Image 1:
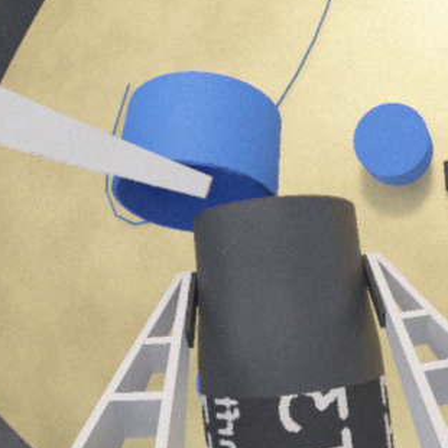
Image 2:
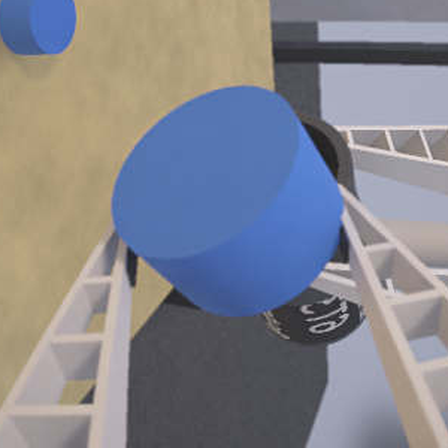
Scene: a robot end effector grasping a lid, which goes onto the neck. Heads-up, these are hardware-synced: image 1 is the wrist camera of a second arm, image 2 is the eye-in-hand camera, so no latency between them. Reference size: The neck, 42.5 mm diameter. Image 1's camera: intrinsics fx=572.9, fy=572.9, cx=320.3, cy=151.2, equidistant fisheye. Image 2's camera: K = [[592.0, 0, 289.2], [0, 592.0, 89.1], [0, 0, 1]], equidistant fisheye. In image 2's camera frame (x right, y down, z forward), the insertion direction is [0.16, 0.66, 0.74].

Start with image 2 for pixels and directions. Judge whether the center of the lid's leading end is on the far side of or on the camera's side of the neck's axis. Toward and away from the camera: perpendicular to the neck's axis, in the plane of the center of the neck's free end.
camera's side
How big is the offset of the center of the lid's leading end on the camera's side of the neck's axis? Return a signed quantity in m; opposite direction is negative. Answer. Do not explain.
0.020
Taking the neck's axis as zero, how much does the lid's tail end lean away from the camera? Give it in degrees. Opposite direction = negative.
10
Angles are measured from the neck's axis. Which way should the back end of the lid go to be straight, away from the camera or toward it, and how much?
Toward the camera, 10 degrees.
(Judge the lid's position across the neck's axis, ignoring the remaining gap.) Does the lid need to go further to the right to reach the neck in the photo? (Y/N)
Y
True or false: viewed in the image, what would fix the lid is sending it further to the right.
True
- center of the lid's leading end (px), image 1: (193, 202)
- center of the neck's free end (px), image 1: (273, 212)
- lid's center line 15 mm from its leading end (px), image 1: (199, 155)
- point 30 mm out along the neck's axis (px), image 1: (263, 105)
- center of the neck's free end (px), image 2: (275, 168)
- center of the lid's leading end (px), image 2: (255, 231)
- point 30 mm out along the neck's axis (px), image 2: (253, 98)
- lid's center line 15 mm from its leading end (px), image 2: (226, 197)
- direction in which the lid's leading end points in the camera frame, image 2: [0.40, 0.68, 0.61]
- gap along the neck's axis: 0.006 m
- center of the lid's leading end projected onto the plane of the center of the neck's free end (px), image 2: (260, 242)
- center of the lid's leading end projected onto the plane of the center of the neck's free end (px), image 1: (195, 224)
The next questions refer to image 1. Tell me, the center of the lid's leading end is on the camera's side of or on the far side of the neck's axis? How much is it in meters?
0.009 m to the far side
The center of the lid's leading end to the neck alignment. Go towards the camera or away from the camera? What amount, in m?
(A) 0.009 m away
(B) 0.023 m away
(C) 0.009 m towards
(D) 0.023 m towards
C
